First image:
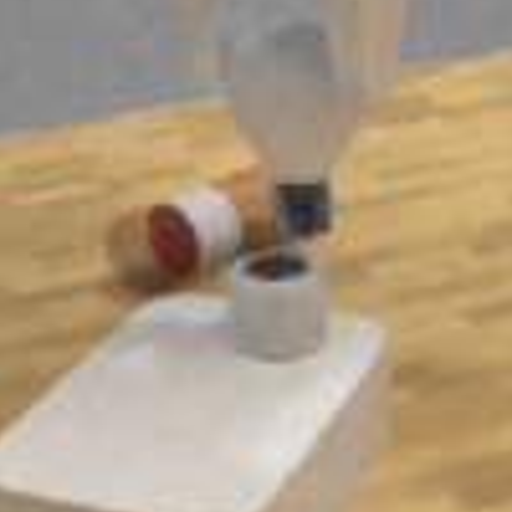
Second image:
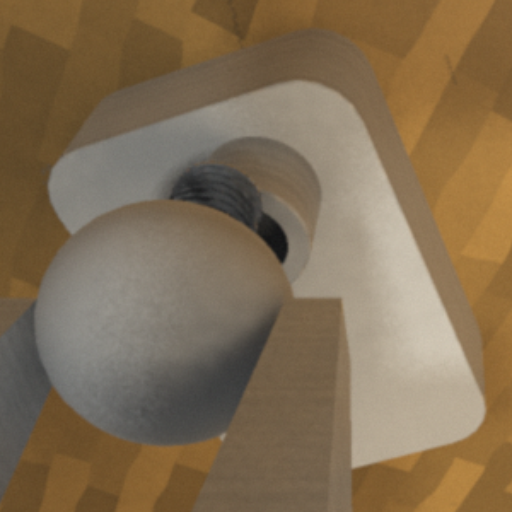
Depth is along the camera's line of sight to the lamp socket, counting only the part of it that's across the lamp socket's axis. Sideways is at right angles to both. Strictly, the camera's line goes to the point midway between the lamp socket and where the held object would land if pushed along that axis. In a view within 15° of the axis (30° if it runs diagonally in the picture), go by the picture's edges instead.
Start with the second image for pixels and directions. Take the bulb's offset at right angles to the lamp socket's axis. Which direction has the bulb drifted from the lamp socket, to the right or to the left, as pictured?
It has drifted to the left.
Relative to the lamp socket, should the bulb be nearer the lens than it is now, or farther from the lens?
Farther
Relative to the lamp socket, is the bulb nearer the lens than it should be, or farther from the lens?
Nearer
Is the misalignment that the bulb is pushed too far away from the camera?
No
